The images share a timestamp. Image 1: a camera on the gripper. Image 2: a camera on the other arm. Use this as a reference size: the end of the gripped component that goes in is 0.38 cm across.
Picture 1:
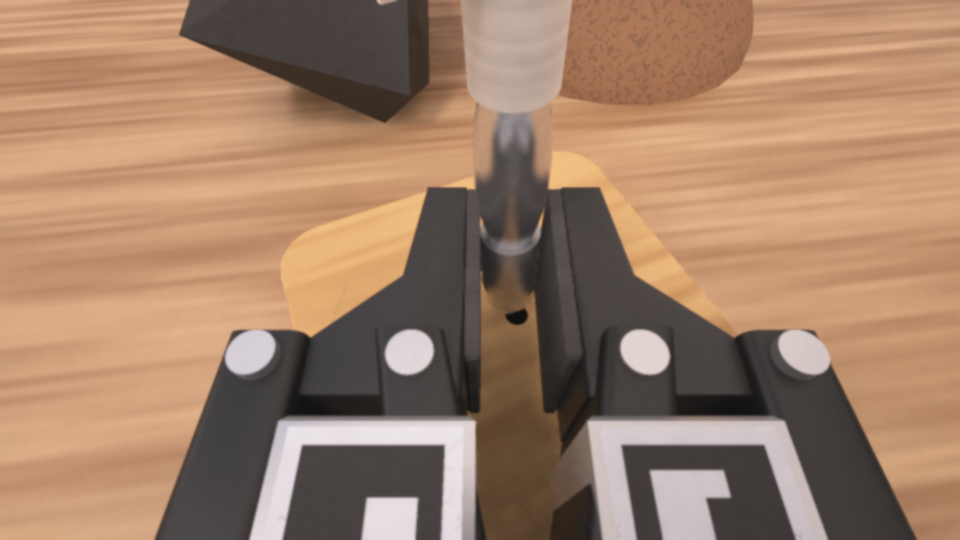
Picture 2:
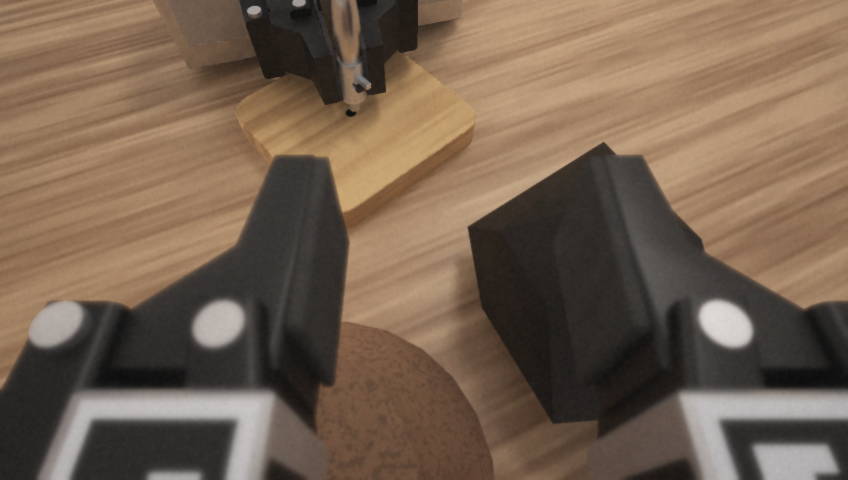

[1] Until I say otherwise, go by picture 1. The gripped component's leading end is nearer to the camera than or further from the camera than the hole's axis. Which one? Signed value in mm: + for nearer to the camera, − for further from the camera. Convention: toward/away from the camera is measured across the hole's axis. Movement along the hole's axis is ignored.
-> -1
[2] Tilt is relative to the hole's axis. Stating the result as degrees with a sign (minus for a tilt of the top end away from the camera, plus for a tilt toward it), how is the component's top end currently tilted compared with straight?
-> +2°
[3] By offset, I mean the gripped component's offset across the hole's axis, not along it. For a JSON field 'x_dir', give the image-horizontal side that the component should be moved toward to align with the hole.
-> right
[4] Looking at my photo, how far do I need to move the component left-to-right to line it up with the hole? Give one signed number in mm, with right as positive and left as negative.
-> +2 mm
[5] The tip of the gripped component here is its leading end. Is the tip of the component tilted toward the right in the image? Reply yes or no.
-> yes
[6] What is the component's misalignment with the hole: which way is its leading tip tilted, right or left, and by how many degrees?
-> Right, 2 degrees
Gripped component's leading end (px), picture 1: (508, 304)
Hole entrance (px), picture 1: (516, 314)
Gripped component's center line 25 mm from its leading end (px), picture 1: (510, 215)
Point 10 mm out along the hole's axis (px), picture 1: (520, 286)
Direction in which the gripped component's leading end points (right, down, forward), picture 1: [0.04, 0.53, 0.85]
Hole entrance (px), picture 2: (350, 112)
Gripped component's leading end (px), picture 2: (354, 108)
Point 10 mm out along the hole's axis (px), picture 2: (347, 92)
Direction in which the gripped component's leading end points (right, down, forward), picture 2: [-0.05, 0.52, 0.85]
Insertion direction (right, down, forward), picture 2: [-0.02, 0.49, 0.87]
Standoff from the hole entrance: 3 mm
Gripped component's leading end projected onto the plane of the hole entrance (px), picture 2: (355, 113)
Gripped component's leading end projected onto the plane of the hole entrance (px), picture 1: (507, 311)
